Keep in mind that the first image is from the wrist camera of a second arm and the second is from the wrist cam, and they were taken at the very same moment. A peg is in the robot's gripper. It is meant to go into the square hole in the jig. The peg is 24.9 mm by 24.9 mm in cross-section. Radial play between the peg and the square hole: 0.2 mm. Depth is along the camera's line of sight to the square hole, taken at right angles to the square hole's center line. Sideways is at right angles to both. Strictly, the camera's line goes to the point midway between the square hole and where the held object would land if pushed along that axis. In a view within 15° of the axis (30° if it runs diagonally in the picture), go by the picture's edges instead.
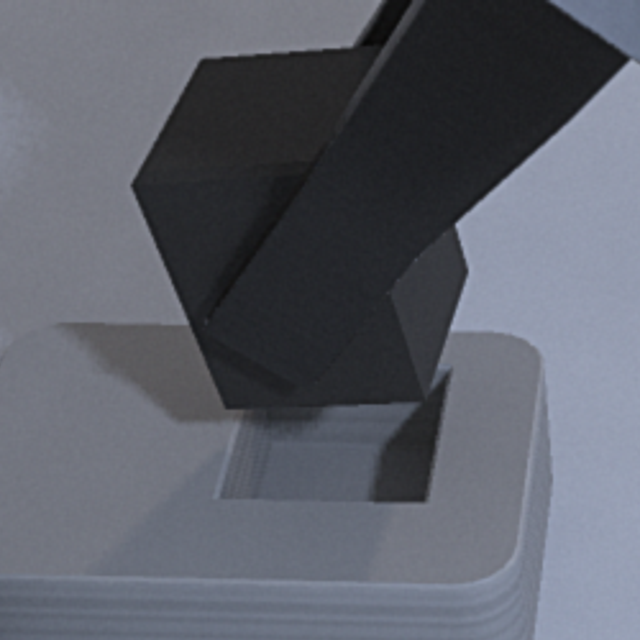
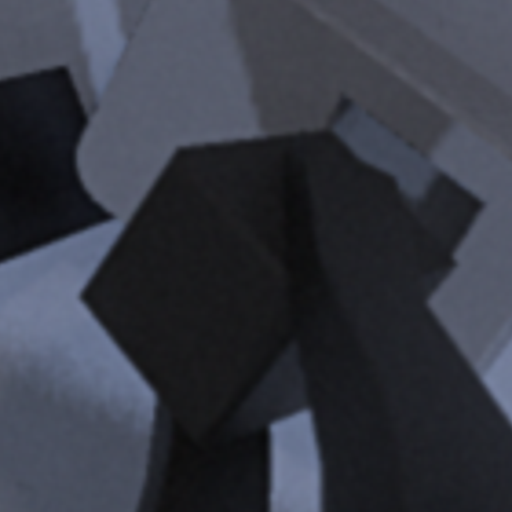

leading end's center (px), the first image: (352, 345)
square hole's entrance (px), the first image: (337, 429)
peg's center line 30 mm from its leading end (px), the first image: (277, 133)
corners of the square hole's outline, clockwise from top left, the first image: (256, 362), (448, 367), (423, 500), (217, 495)
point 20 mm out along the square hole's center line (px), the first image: (314, 303)
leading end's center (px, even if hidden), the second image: (344, 261)
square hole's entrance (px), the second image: (366, 219)
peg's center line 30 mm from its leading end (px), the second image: (203, 299)
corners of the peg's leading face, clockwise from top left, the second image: (335, 138), (452, 262), (352, 380), (246, 259)
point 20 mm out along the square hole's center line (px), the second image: (302, 254)
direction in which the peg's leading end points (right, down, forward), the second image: [0.59, -0.07, 0.80]
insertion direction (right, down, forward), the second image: [0.49, -0.18, 0.85]
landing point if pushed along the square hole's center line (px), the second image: (386, 235)
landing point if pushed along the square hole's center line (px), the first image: (366, 430)
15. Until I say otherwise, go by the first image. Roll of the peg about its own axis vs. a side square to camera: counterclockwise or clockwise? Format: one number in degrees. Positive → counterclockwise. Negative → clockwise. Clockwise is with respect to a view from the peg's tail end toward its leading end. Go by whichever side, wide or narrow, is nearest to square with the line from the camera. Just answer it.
-26
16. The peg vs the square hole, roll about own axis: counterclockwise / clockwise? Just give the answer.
clockwise
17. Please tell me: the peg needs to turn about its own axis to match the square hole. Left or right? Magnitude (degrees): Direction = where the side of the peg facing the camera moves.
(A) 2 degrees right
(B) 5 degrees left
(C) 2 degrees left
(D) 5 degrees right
D
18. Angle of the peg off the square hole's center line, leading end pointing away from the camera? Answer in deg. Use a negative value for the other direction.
-3
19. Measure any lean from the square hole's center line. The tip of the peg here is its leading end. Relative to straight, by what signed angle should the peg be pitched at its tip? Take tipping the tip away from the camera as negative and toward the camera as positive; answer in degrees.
-3°
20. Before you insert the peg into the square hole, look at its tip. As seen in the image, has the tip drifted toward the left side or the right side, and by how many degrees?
The right side, 8 degrees
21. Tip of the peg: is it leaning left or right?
Right.
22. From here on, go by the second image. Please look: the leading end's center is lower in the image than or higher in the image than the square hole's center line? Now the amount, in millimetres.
lower, 3 mm
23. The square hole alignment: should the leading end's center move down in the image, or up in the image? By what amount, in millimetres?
up, 3 mm
